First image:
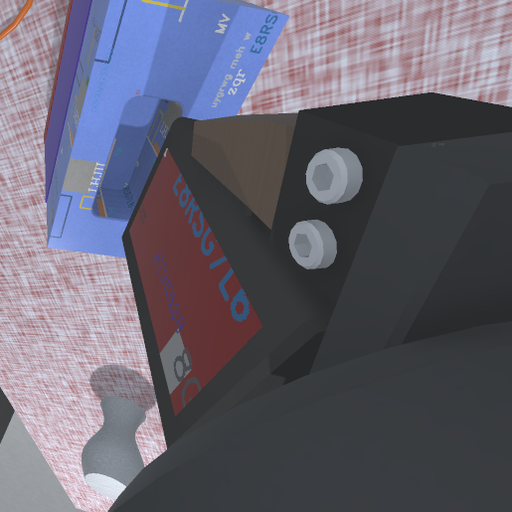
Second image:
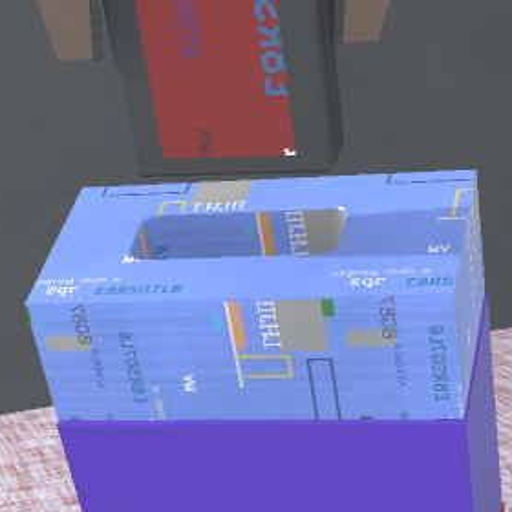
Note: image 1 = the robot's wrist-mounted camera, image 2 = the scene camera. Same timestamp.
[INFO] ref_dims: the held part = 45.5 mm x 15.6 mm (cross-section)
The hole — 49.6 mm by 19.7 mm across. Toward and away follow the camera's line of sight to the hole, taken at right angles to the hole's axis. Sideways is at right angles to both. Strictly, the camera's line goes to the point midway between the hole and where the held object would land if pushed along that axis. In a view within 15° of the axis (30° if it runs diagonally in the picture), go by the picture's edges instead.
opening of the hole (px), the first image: (133, 166)
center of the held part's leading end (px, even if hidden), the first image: (167, 188)
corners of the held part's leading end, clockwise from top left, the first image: (177, 118), (221, 128), (159, 243), (124, 236)
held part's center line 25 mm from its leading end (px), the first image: (190, 239)
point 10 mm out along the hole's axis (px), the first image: (138, 180)
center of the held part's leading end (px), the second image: (239, 160)
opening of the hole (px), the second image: (237, 232)
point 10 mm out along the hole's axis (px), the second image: (230, 195)
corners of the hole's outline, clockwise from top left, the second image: (146, 214), (348, 205), (335, 252), (126, 259)
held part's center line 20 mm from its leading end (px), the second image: (227, 76)
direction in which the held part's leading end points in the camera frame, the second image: [0.17, 0.76, 0.63]
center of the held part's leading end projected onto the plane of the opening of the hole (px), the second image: (254, 243)
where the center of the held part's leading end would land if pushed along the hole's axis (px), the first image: (151, 156)
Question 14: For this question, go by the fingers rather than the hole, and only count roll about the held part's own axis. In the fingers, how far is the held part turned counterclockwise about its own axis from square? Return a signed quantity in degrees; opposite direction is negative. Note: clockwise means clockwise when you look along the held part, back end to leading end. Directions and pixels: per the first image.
-19
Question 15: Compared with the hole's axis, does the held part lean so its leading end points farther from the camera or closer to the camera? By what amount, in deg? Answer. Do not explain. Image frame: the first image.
2° farther
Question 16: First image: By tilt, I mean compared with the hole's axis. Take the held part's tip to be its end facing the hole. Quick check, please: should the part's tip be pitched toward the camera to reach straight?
Yes
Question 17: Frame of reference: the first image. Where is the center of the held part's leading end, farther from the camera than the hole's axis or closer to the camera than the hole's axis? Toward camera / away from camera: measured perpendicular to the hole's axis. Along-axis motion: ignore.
closer
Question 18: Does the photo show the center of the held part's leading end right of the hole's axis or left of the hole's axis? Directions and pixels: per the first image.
right
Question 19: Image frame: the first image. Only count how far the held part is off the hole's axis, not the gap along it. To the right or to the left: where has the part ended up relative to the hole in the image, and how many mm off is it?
To the right, 7.0 mm
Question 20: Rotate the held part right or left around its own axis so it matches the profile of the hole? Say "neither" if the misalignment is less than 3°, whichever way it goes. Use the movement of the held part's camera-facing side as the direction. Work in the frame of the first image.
neither
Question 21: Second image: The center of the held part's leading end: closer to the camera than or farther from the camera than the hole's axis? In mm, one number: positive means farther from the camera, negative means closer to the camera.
-6.2
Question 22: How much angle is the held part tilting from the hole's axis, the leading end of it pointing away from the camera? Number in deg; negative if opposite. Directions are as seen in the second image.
-2
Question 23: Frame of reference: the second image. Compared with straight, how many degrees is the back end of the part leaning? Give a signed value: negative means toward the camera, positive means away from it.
+2°
